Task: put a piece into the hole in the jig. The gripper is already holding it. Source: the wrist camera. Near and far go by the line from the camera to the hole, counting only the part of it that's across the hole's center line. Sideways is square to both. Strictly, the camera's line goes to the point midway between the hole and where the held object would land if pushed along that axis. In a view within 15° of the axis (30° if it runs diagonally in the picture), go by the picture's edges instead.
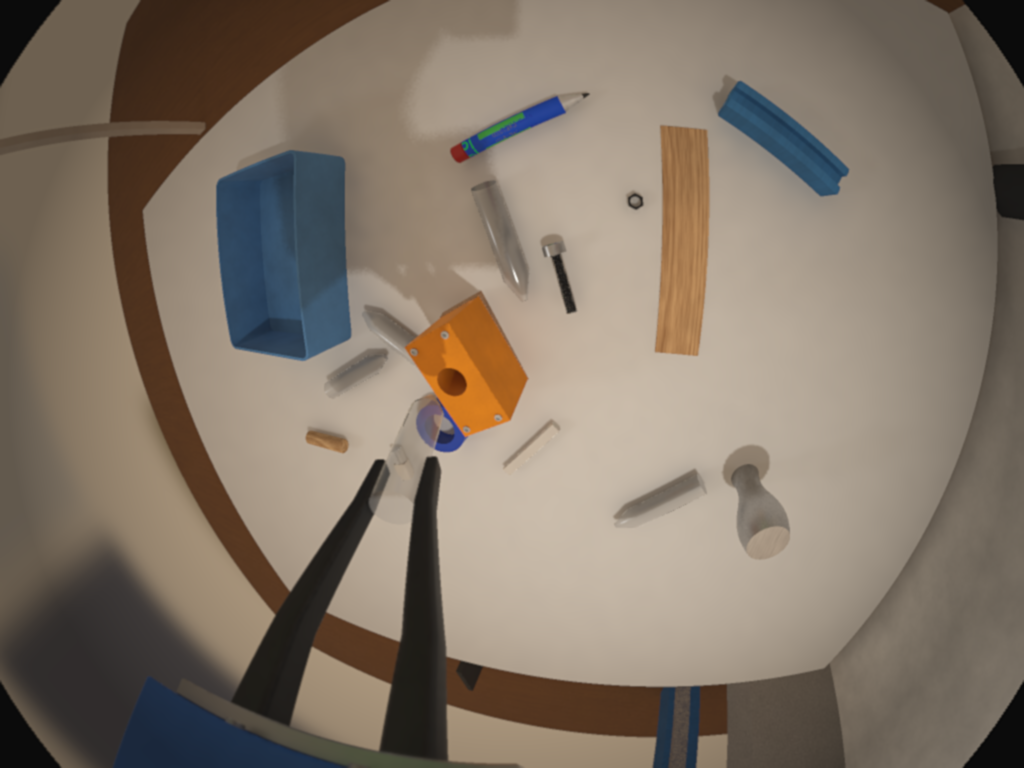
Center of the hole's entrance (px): (451, 382)
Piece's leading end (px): (431, 397)
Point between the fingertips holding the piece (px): (407, 466)
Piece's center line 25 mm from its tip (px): (422, 422)
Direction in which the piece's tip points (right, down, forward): [0.00, -0.46, 0.89]
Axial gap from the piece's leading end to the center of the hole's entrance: 26 mm
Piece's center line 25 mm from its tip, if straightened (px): (412, 422)
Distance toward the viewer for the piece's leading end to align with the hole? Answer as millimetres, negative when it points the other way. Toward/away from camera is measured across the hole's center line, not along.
-2
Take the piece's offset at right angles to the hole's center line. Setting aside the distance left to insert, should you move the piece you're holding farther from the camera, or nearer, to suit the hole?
Farther
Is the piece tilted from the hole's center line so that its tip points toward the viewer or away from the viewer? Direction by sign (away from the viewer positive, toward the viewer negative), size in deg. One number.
10
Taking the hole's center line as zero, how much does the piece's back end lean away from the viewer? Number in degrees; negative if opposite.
-10
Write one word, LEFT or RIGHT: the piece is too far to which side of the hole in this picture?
LEFT
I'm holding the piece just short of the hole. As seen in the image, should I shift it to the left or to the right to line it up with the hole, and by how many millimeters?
To the right, 3 mm
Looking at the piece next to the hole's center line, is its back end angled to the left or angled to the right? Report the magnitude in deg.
Right, 9 deg
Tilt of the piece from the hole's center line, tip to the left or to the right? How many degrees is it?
Left, 9 deg
